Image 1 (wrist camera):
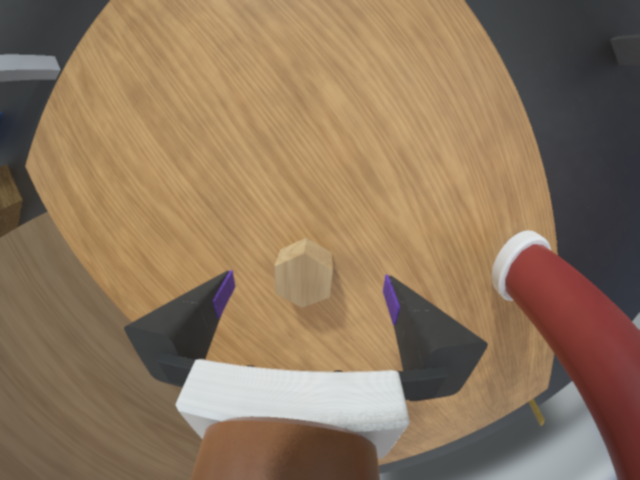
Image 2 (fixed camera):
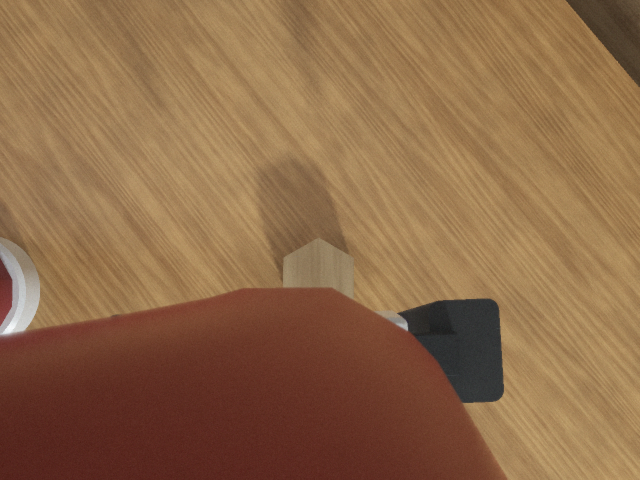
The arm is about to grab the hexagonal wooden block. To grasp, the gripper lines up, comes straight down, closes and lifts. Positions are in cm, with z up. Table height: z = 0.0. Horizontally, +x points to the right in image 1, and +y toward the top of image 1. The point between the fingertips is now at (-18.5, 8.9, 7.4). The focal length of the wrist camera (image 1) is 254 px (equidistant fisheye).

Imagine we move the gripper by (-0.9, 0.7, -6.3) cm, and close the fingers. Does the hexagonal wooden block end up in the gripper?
No.

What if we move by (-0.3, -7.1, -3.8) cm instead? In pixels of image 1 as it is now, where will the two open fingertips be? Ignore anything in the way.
(255, 317) and (363, 320)

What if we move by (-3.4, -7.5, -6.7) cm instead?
(236, 301) and (331, 306)
